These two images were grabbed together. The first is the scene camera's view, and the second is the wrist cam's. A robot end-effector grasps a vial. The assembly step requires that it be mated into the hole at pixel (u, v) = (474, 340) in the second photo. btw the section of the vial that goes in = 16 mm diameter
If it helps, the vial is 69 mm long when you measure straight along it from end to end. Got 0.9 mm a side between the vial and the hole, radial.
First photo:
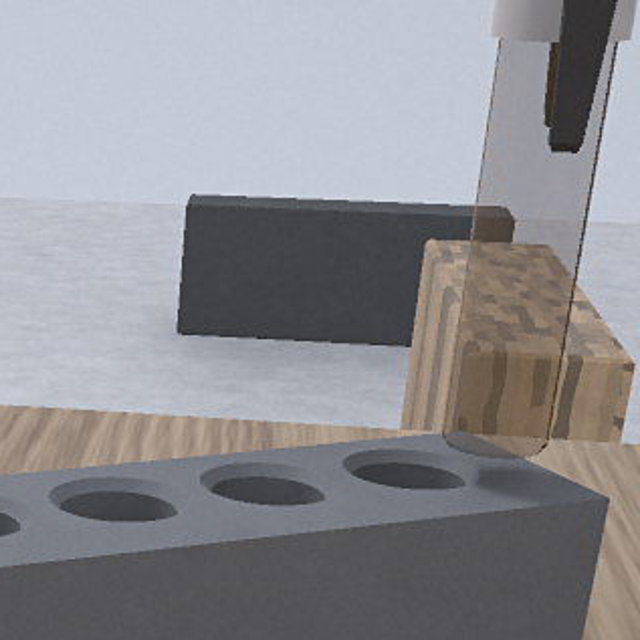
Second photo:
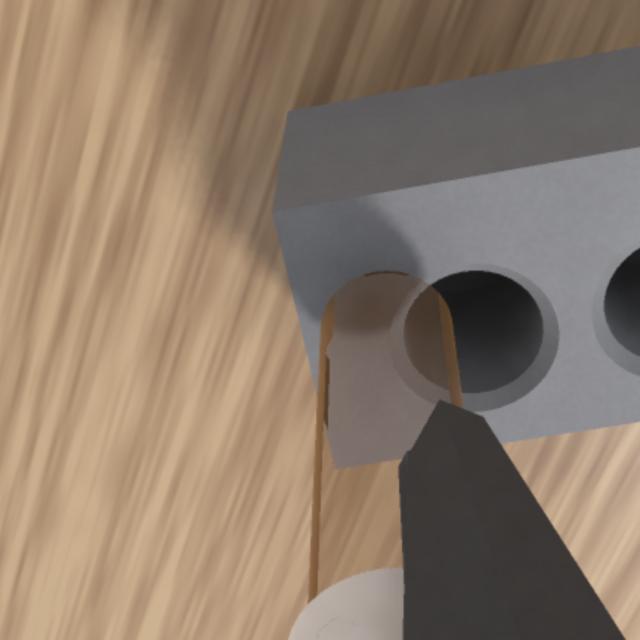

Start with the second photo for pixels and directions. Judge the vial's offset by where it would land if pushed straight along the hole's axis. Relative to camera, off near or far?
Near

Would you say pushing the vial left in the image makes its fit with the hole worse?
Yes

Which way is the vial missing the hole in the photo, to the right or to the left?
It's missing it to the left.
